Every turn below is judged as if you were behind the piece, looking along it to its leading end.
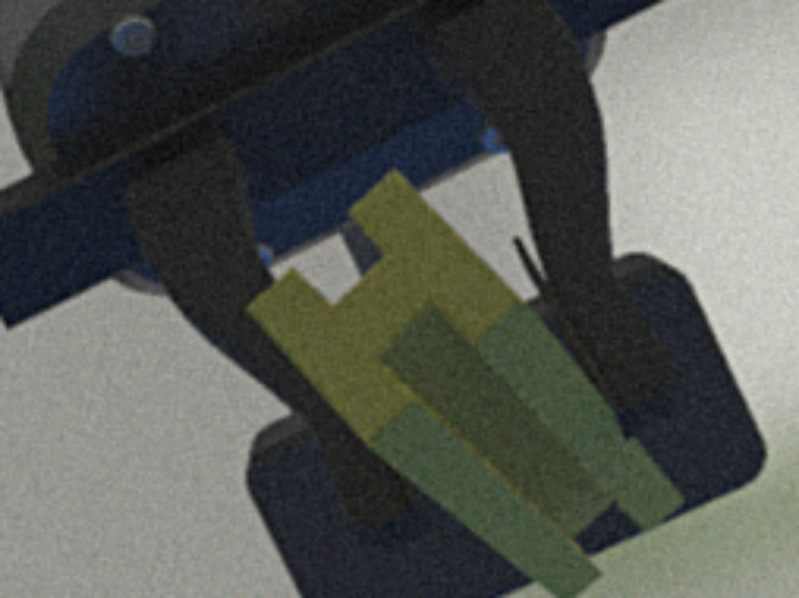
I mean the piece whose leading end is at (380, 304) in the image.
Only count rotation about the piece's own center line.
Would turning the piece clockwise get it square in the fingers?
no
